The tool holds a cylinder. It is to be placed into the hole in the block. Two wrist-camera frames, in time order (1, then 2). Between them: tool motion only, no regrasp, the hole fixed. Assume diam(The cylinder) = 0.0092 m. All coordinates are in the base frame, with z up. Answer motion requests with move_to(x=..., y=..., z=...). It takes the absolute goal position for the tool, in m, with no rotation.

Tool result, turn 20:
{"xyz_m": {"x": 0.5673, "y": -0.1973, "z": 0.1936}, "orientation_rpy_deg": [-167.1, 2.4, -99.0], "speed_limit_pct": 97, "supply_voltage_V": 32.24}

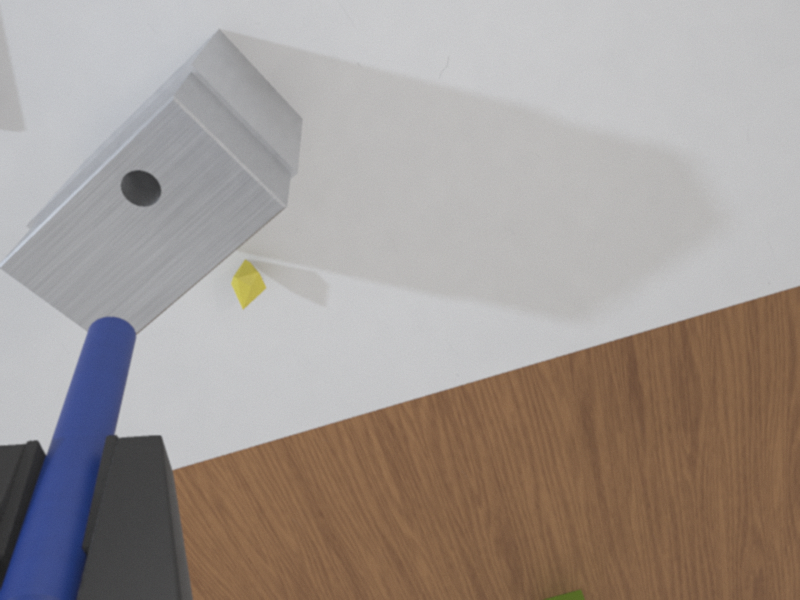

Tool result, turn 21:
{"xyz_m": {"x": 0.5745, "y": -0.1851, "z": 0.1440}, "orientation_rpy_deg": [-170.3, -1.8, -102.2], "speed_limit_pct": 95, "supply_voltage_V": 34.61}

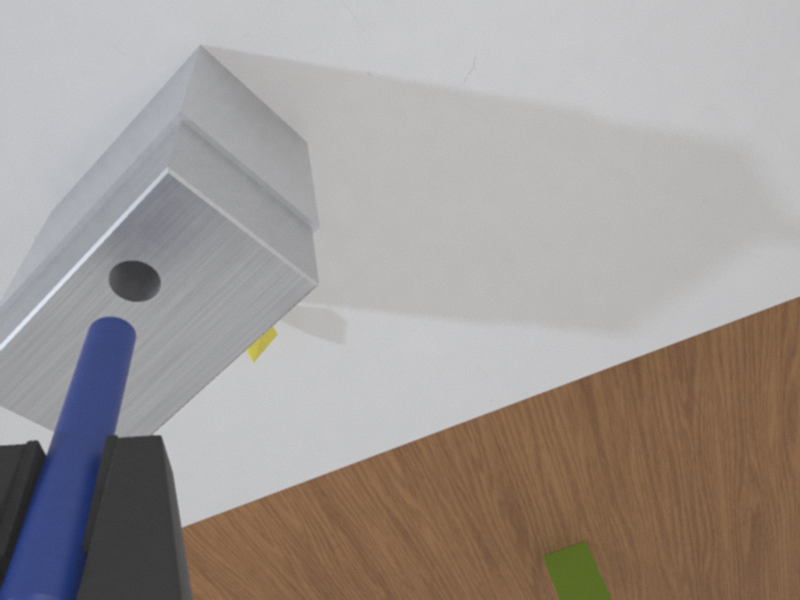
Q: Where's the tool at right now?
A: {"x": 0.5745, "y": -0.1851, "z": 0.1440}
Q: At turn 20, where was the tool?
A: {"x": 0.5673, "y": -0.1973, "z": 0.1936}
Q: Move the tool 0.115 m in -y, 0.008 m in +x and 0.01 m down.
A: move_to(x=0.5825, y=-0.3001, z=0.1340)
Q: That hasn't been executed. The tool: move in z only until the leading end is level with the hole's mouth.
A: move_to(x=0.5745, y=-0.1851, z=0.1280)
